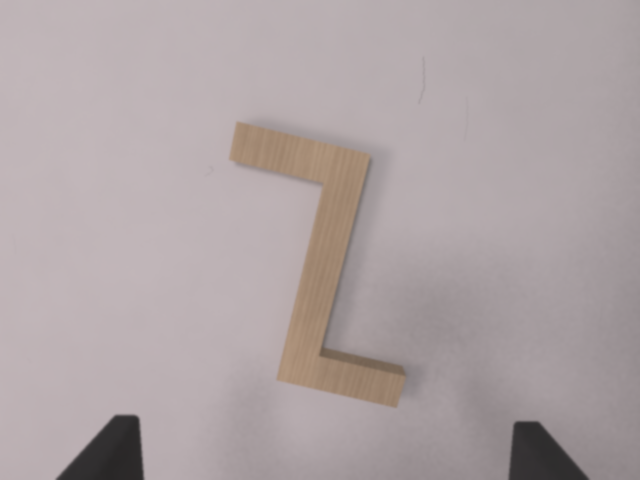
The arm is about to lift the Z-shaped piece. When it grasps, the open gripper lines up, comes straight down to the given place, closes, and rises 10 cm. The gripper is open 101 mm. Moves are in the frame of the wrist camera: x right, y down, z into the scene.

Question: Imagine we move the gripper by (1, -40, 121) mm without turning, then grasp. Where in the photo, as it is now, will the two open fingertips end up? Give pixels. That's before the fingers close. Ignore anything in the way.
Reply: (228, 274) and (420, 276)

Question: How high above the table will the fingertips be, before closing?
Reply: 8 mm

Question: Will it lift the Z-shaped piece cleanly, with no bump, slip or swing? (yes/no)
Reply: yes

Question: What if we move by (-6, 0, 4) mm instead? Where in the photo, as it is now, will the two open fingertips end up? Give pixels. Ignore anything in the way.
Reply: (125, 443) and (482, 450)
